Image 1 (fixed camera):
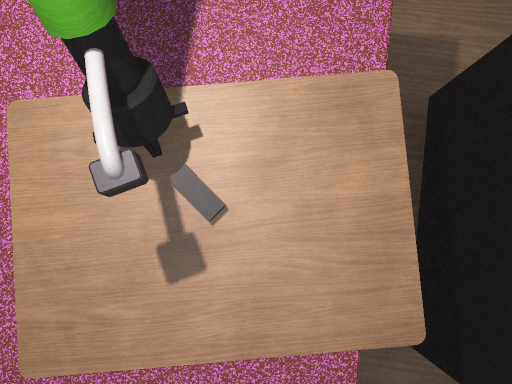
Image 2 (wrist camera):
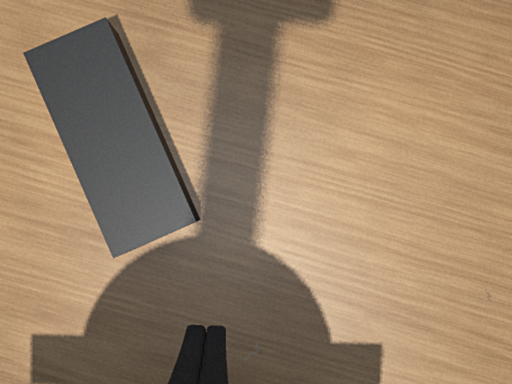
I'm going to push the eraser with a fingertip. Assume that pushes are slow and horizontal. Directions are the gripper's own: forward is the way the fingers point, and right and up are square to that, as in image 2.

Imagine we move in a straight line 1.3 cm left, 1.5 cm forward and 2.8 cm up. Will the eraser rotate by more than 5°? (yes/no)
no
